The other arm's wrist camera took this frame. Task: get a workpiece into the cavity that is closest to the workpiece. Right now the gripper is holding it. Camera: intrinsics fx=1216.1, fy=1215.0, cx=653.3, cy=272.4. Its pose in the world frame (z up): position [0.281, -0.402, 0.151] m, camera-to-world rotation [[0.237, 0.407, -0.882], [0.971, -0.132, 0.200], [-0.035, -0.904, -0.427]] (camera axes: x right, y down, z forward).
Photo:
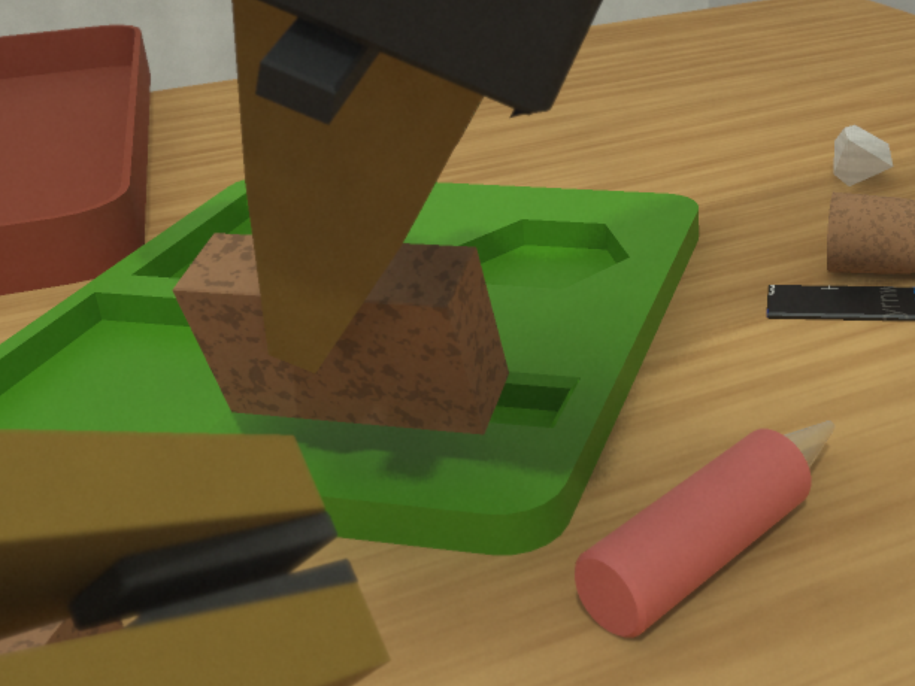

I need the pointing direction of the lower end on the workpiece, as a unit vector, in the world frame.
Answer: [-0.24, 0.13, -0.96]
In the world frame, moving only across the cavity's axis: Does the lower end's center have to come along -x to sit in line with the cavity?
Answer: Yes
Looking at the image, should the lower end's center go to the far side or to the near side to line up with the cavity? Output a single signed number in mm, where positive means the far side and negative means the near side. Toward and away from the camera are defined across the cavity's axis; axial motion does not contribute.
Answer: 19.2
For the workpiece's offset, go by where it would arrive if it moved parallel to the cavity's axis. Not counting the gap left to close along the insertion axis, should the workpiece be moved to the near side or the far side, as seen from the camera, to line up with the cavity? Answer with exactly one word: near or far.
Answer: far
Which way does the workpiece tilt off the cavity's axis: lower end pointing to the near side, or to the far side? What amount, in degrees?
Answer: Far side, 14 degrees
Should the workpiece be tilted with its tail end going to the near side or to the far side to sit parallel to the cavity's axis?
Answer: Far side
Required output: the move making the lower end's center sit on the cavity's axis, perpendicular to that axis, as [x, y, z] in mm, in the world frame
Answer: [-19.3, 14.5, 0.0]
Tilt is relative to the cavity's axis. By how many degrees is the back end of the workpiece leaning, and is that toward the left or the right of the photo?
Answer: 8°, toward the left.
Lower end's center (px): (370, 393)
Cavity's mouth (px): (440, 391)
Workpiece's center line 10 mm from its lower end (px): (358, 359)
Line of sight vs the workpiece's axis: 47 degrees
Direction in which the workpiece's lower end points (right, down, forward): [0.11, 0.75, 0.65]
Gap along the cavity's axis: 12.9 mm
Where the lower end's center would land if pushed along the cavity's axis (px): (379, 446)
